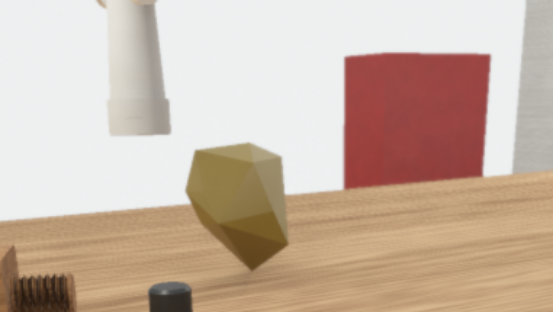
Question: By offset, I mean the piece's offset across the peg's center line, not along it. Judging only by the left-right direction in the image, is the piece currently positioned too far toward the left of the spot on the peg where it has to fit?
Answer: Yes

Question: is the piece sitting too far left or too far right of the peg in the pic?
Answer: too far left

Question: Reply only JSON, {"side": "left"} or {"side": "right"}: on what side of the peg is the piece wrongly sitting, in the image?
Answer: {"side": "left"}
